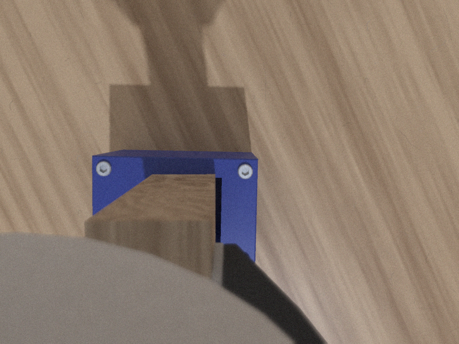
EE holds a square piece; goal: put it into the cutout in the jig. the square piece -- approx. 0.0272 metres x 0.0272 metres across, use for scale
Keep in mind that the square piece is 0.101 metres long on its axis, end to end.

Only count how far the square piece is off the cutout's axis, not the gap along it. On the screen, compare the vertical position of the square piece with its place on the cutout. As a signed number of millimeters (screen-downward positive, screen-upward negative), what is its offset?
-2.2 mm
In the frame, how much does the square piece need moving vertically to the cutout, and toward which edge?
2.2 mm, toward the bottom edge
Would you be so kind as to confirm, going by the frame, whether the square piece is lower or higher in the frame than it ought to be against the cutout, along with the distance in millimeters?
Higher, 2.2 mm
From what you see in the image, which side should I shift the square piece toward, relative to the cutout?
The right
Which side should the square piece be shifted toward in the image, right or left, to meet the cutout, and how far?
Right, 1.6 mm
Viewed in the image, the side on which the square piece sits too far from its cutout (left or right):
Left
